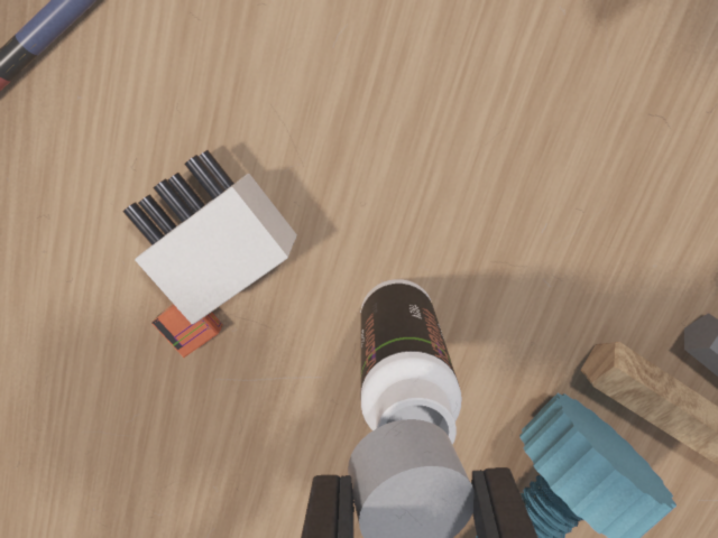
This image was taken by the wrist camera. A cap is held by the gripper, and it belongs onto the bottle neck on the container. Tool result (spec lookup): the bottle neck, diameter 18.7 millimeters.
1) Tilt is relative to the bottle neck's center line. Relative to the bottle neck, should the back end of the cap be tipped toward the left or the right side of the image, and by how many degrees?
Toward the left side, 9 degrees
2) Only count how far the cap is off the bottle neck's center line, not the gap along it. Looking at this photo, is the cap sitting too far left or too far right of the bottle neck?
It's sitting too far left.
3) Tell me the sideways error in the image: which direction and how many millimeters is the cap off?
Left, 4 mm
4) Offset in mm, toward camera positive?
1 mm
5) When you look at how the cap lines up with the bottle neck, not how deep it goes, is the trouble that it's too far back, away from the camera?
No
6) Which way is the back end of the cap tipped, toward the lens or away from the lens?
Away from the lens
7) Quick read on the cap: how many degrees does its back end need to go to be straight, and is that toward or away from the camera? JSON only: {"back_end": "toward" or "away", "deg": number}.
{"back_end": "toward", "deg": 8}
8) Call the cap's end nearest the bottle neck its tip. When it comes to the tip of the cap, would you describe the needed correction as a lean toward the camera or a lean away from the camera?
Away
